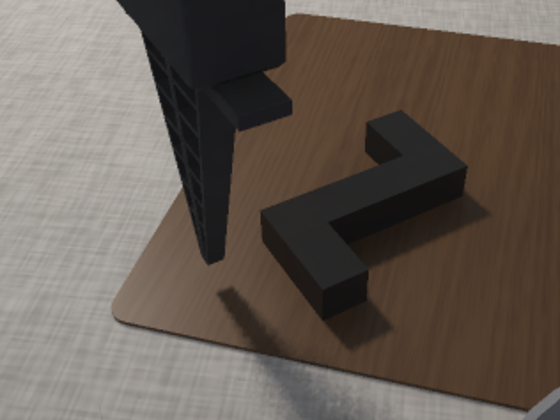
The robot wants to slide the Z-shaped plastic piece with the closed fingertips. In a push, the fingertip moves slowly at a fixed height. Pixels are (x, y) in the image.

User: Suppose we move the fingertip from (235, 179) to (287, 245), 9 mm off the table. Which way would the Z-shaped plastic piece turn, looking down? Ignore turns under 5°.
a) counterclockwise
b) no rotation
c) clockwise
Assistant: a
